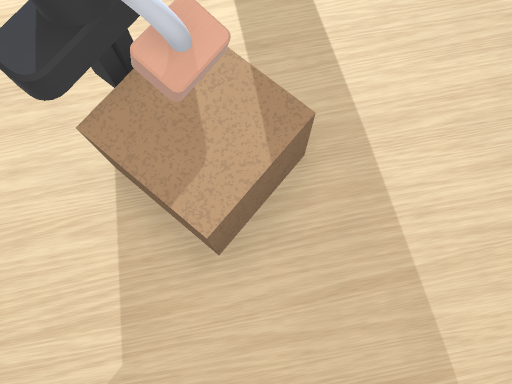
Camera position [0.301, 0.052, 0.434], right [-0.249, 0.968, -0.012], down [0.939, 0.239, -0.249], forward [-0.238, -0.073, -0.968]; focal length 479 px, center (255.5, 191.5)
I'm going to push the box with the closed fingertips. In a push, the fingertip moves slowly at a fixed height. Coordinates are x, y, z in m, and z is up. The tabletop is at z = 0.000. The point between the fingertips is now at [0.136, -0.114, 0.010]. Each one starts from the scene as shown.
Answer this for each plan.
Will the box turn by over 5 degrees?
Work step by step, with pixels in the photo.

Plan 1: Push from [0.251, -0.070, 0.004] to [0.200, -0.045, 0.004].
Center of mass: [203, 143]
Path: [146, 226] to [187, 180]
Looking along the push, its line passes 0.002 m left of the center of mass.
That leaves almost no lever to turn it.
Answer: No.

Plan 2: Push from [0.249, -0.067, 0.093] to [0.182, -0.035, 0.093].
Center of mass: [203, 143]
Path: [122, 202] to [189, 130]
Looking along the push, its line passes 0.001 m left of the center of mass.
That leaves almost no lever to turn it.
Answer: No.

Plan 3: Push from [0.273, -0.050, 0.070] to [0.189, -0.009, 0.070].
Center of mass: [203, 143]
Path: [142, 245] to [222, 155]
Looking along the push, its line passes 0.025 m right of the center of mass.
Pushing on the right turns it counterclockwise.
Answer: Yes.
